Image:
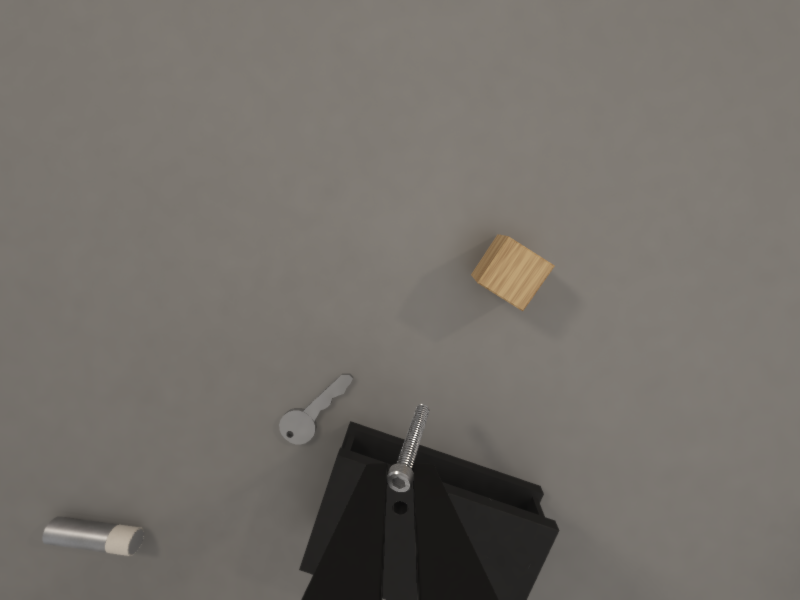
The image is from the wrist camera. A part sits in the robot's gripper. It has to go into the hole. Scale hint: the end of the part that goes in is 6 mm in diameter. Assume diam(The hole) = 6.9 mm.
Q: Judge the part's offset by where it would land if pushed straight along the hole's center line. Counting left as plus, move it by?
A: 7 mm
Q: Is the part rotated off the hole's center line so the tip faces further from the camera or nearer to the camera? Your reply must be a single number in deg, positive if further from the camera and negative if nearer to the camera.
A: -12
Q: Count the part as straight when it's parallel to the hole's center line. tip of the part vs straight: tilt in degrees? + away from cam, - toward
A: -12°
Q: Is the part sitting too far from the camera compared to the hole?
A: No
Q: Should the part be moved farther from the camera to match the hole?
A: Yes
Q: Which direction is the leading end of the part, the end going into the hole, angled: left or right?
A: right
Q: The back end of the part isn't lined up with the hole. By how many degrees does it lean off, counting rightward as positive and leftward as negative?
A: -10°
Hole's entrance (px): (400, 508)
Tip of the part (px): (423, 409)
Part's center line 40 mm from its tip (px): (400, 477)
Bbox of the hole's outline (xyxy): [392, 501, 407, 515]
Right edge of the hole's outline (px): (407, 509)
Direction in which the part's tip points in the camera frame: [0.25, -0.37, 0.89]
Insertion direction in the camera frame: [0.07, -0.18, 0.98]
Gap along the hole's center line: 2 mm
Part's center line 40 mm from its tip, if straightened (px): (421, 459)
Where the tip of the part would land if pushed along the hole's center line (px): (423, 407)
